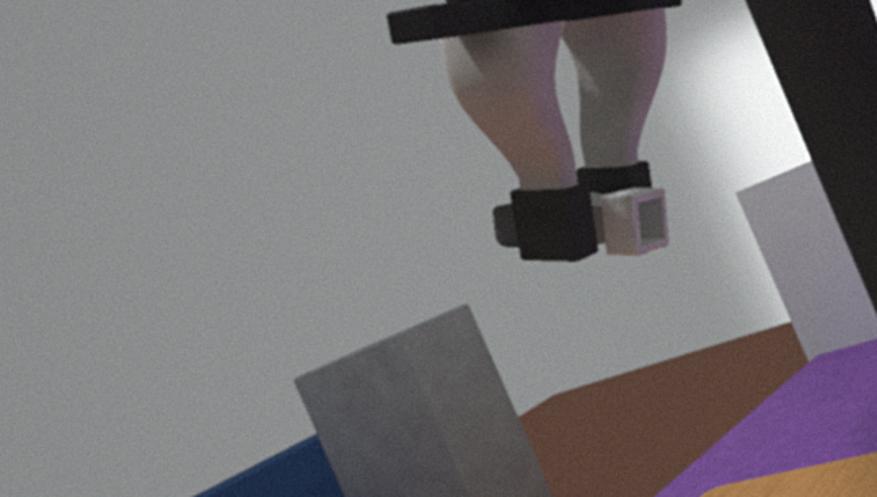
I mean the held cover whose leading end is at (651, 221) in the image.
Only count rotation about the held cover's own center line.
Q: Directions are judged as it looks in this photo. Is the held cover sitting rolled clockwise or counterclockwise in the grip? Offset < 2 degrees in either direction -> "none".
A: Clockwise
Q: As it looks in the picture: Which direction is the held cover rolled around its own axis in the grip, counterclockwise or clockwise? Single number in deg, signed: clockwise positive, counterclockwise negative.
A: 5
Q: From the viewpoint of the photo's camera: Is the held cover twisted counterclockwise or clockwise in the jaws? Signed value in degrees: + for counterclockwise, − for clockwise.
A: -5
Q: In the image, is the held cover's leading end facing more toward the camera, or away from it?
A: Toward
